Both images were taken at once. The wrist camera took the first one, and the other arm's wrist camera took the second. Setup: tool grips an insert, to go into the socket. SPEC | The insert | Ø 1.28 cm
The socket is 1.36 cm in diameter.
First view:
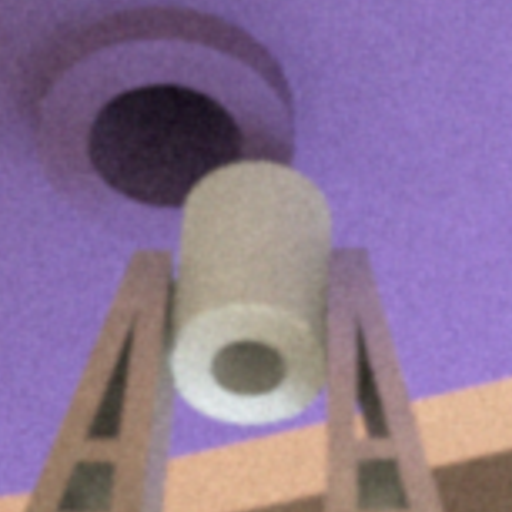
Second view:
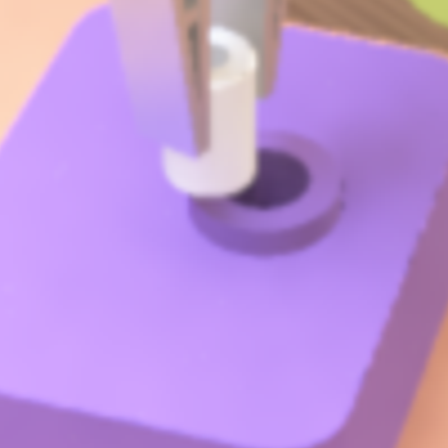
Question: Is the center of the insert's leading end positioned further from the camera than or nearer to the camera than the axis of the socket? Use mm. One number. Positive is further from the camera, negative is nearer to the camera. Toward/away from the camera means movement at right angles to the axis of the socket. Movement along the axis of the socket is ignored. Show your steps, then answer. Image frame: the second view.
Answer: The second view: leading end at (209, 166), socket at (264, 178)
The first view: leading end at (257, 221), socket at (165, 147)
Let g be the gap along the axis, d the offset away from the second view's camera, and s the offset to the right in the second view
s ≈ -7.7 mm
In the second view it looks 1.9 mm out along the axis: 0.77 g + 0.64 d + 0.01 s = 1.9
In the first view it looks 8.4 mm across the axis (right is positive): -0.71 d - 0.7 s = 8.4
Solving: g = 6.1 mm, d = -4.2 mm
Final answer: -4.2
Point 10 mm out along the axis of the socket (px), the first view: (160, 219)
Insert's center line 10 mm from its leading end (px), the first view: (252, 296)
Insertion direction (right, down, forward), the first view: [-0.03, -0.68, 0.73]
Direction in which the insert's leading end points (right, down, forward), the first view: [-0.01, -0.67, 0.75]
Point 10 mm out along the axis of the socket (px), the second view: (262, 123)
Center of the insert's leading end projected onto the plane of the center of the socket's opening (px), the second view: (211, 199)
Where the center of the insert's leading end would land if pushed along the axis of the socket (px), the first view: (258, 178)
